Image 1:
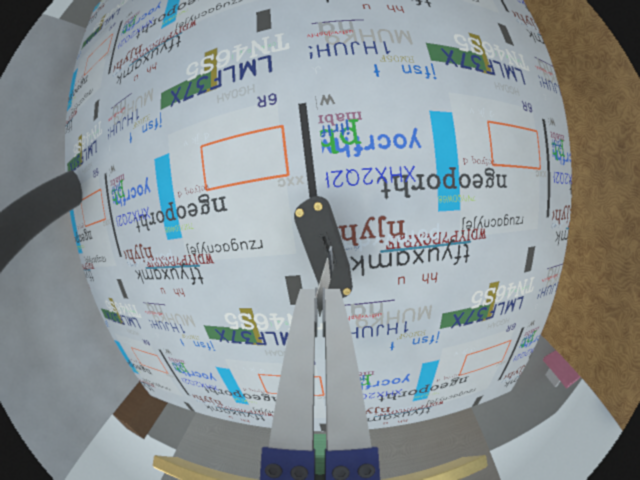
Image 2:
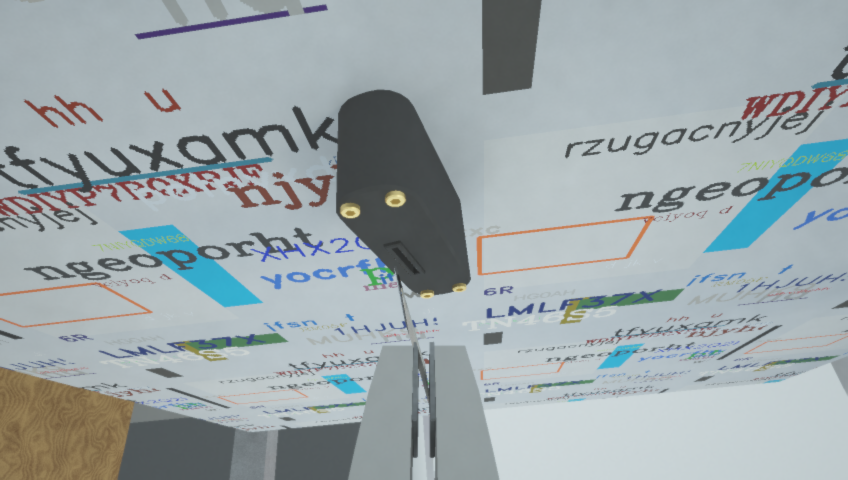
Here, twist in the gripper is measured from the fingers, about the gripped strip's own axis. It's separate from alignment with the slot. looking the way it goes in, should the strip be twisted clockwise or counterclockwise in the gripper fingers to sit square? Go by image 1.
clockwise
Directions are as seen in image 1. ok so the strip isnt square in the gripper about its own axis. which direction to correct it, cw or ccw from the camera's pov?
cw
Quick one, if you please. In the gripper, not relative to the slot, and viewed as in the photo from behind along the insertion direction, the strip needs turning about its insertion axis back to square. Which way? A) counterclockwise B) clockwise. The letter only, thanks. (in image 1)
B
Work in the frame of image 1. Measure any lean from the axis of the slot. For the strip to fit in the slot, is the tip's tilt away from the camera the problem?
No
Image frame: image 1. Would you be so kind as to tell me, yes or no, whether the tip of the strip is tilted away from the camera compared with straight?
No
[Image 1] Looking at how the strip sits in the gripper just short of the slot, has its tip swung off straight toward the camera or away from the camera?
Its tip has swung 25.3° toward the camera.
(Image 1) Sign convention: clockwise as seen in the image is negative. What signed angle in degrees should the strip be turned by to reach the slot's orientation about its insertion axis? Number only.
16.8
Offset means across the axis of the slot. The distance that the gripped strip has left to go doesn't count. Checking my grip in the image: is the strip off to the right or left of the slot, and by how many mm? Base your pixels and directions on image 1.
Right, 2.6 mm
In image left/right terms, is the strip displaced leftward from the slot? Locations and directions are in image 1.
No
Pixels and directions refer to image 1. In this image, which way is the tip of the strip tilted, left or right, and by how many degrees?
Right, 7.8 degrees
